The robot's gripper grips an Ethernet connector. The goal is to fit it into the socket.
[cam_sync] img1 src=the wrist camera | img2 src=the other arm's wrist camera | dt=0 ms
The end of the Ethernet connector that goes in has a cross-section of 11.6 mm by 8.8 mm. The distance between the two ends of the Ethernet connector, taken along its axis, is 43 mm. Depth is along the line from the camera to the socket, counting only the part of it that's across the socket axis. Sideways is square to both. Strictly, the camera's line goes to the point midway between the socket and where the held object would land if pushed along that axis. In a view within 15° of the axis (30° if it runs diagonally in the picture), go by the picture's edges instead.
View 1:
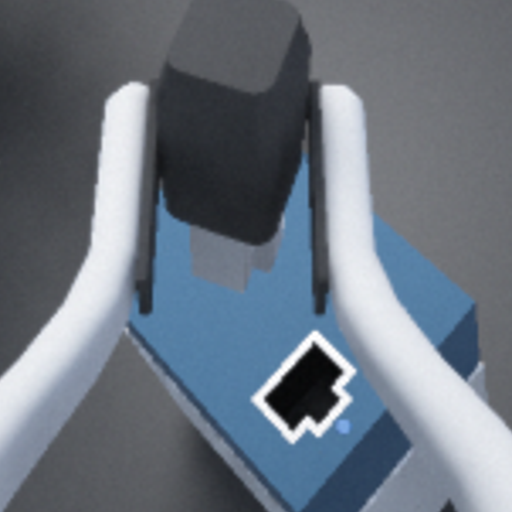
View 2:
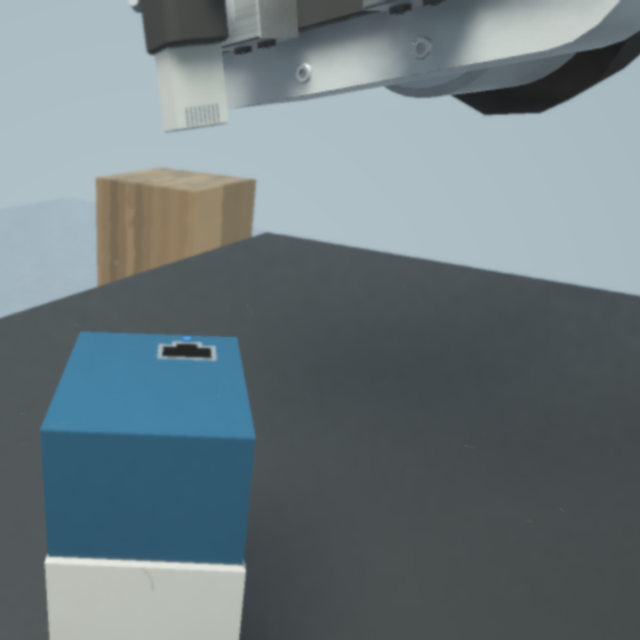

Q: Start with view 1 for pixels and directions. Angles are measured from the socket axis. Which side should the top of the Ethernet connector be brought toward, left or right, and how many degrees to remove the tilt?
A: Left, 10.7°

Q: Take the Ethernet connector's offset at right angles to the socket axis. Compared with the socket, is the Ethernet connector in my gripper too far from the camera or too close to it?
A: It's too far from the camera.

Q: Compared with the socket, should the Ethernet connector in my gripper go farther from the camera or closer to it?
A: It should go closer to the camera.

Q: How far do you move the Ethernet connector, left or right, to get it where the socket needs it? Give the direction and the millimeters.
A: 1 mm right

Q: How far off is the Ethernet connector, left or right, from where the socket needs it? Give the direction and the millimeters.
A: 1 mm left

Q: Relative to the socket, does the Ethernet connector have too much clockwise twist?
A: No.

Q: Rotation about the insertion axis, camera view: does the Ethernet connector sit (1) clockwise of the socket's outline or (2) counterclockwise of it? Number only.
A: 2
